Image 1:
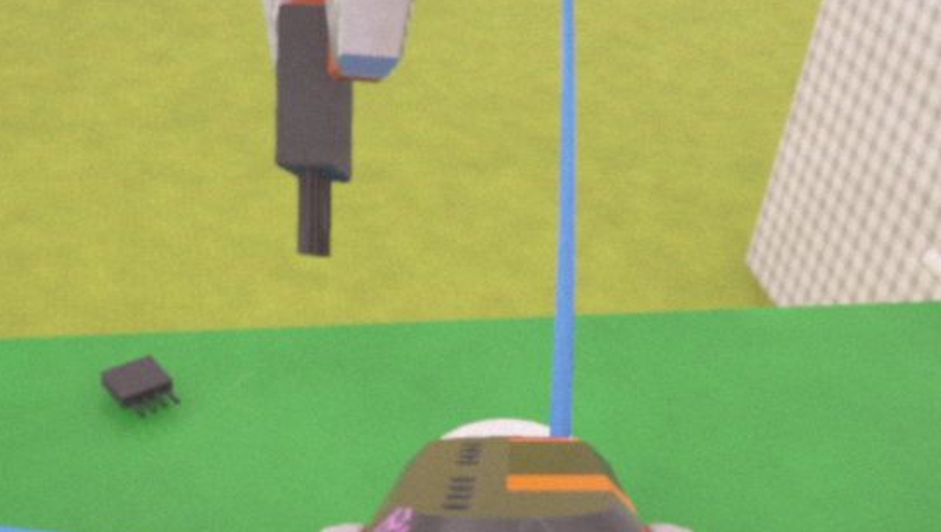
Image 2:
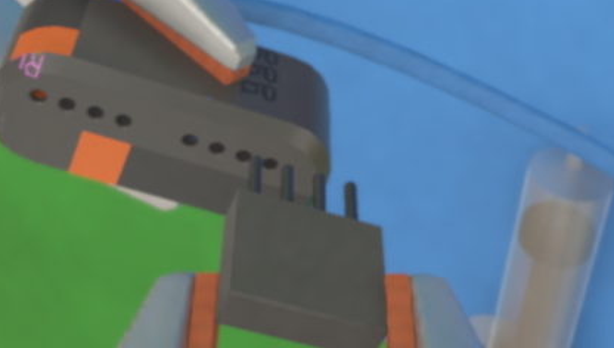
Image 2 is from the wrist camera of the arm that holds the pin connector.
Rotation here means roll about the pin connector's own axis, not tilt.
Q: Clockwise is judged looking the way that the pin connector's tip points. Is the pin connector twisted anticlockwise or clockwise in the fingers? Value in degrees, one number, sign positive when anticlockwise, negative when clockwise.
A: -20

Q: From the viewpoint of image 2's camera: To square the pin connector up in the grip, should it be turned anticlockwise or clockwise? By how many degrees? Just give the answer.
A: 20° anticlockwise

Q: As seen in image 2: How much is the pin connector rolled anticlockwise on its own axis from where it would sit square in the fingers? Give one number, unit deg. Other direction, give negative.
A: -20

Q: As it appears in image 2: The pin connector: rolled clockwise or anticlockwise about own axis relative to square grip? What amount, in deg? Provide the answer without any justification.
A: 20° clockwise
